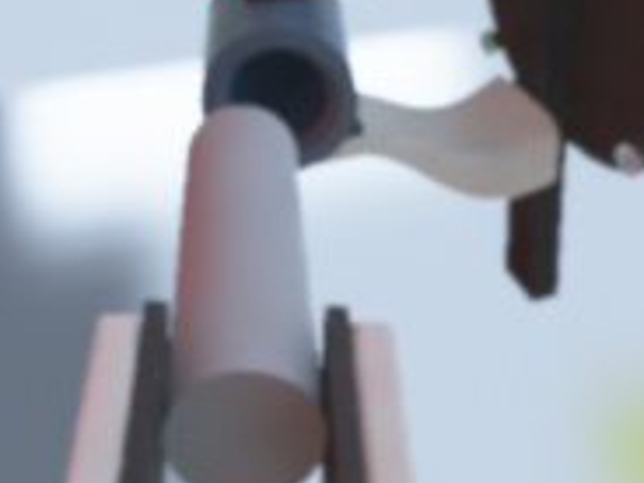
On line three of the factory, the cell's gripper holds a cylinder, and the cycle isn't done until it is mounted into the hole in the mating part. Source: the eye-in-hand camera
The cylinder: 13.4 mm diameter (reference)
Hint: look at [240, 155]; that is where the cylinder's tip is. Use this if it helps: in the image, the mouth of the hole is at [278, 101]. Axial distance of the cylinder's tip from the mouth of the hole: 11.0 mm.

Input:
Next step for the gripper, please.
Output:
Move the cylinder 4.9 mm to the right and 0.8 mm nearer to the camera. Then guide it straight in.

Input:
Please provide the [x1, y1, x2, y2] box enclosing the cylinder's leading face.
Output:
[185, 106, 295, 203]

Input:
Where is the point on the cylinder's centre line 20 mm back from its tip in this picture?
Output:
[242, 277]

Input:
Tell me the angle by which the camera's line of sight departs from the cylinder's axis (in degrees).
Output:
34

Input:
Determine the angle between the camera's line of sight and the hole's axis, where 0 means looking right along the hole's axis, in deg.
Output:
30

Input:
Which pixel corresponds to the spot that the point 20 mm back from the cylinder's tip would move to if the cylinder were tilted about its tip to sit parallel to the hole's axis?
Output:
[237, 272]

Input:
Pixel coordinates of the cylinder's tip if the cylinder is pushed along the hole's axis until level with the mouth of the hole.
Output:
[241, 107]

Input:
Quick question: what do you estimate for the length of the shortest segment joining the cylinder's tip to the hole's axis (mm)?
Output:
5.0
